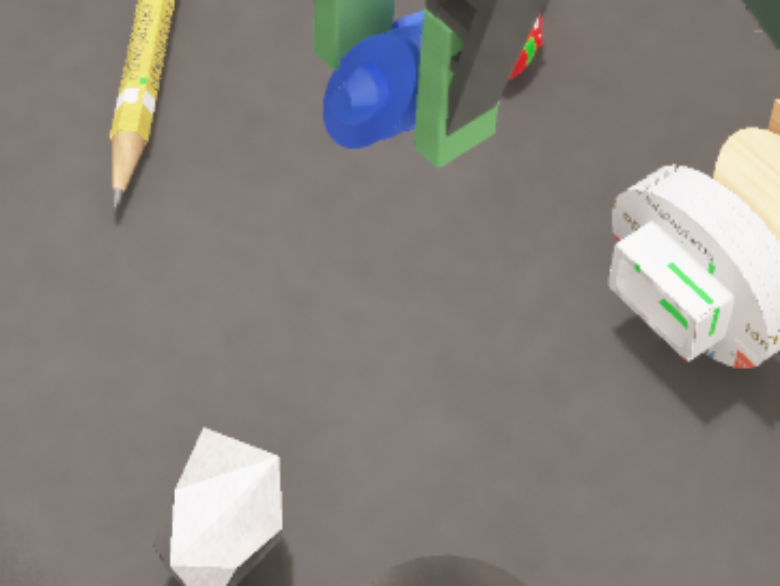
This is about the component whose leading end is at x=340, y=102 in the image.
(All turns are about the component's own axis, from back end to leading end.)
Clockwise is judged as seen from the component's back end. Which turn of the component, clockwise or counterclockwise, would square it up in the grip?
Clockwise

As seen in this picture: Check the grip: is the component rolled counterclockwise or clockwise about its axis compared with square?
Clockwise

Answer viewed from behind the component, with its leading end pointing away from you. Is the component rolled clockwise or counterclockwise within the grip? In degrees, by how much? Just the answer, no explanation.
Counterclockwise, 27°

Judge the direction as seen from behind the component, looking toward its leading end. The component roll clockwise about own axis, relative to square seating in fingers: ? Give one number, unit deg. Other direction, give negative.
-27
